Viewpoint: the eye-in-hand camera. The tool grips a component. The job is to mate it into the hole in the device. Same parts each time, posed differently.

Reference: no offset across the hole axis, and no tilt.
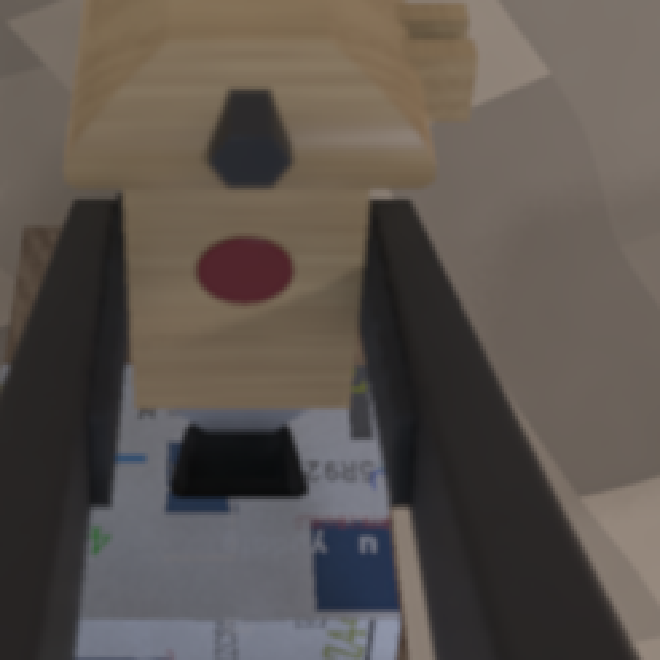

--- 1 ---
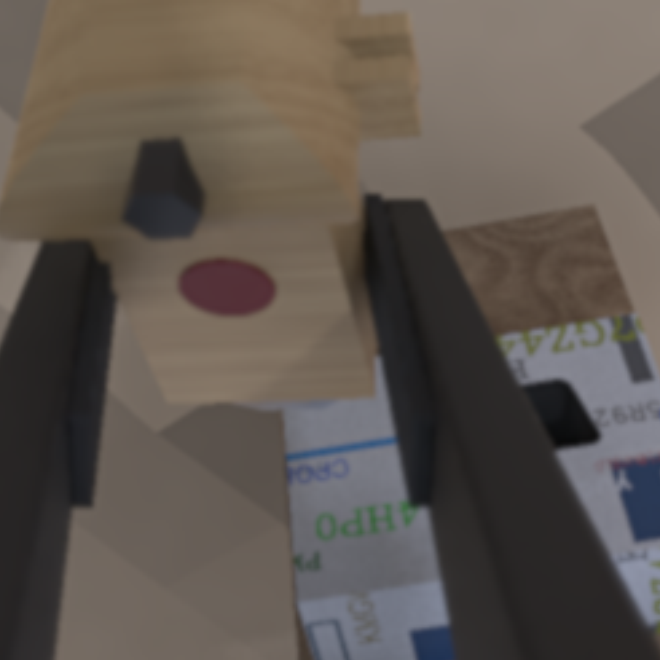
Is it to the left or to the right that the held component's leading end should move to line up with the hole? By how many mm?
Right, 28 mm
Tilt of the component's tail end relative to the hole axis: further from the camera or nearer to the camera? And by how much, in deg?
Nearer, 11°
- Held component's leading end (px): (294,387)
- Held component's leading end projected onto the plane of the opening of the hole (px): (317,471)
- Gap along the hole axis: 16 mm

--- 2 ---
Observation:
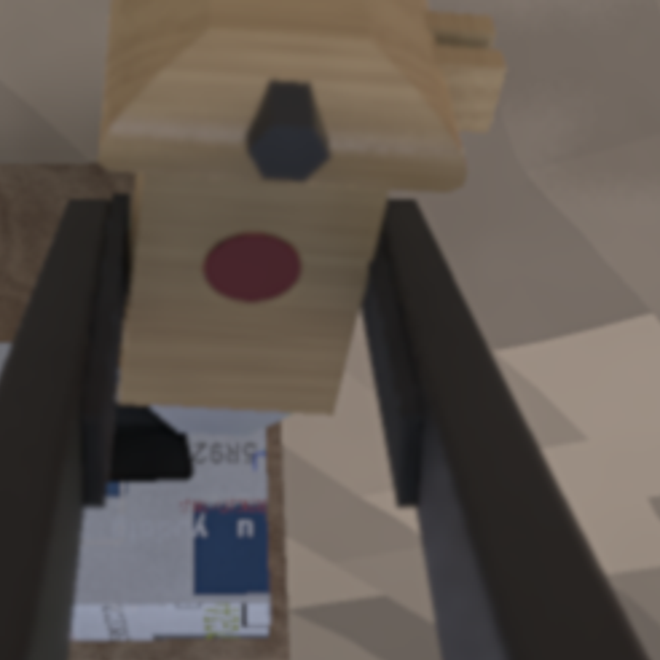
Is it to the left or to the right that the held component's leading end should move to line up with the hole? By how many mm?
Left, 11 mm
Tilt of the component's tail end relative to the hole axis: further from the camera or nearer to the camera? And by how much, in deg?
Further, 14°
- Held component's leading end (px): (213,413)
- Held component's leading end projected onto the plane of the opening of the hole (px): (216,475)
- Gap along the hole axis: 22 mm

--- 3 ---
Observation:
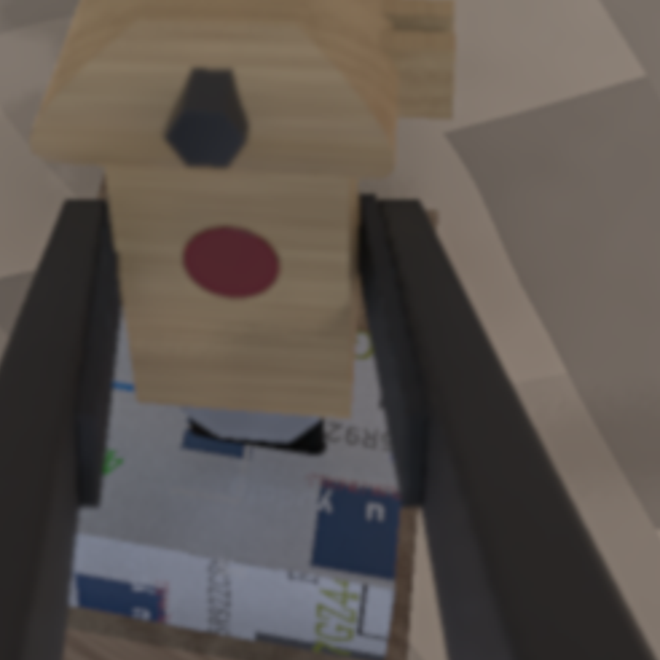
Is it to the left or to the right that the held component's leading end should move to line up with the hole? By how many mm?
Right, 1 mm
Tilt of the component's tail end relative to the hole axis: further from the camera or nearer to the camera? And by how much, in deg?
Further, 3°
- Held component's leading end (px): (256,419)
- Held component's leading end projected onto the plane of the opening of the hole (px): (255,445)
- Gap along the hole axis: 5 mm

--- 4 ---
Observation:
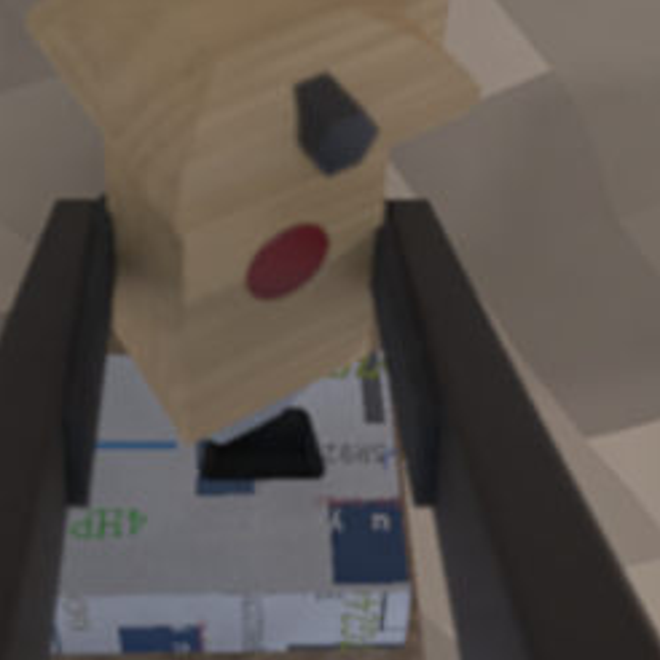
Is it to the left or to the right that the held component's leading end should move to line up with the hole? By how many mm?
Right, 3 mm
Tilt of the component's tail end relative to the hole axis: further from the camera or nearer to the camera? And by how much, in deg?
Further, 4°
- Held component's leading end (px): (239,410)
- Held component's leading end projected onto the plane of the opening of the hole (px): (242,506)
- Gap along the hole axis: 24 mm
